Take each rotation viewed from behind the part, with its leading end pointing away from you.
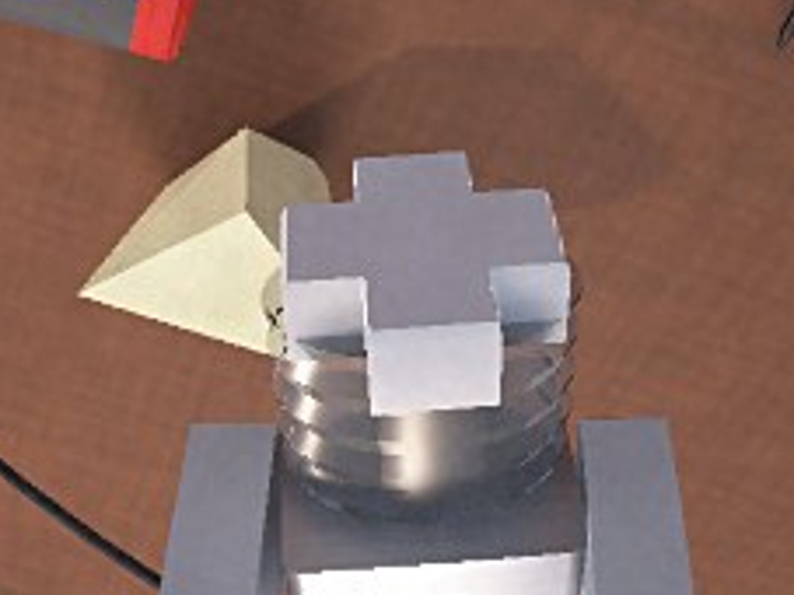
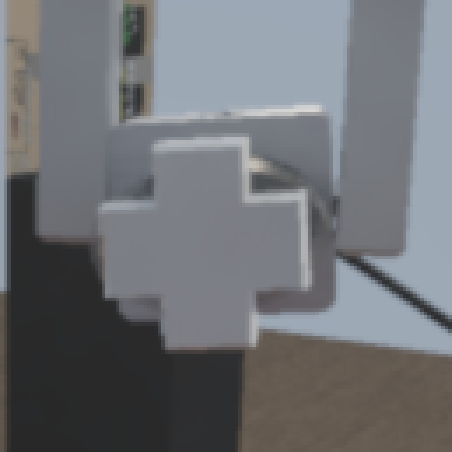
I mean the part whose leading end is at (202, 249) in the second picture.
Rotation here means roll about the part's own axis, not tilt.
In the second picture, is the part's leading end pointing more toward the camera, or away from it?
toward
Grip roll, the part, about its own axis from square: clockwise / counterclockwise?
clockwise
